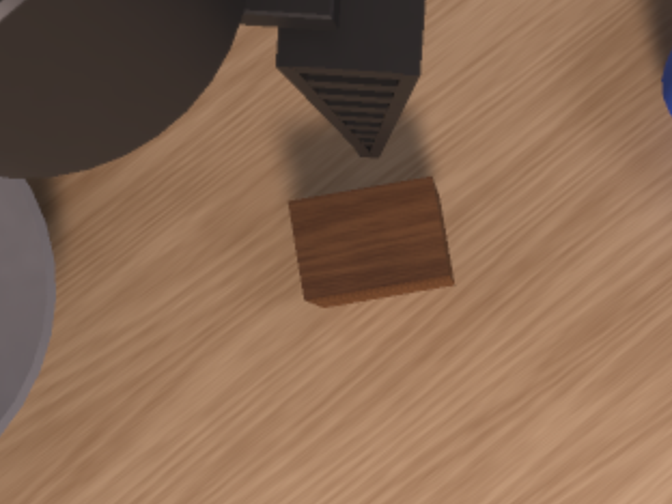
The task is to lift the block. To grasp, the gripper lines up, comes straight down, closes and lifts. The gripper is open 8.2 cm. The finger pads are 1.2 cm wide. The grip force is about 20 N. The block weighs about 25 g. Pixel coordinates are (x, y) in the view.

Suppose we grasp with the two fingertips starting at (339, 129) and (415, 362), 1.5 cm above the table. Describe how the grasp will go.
It's held firmly, and lifts cleanly.
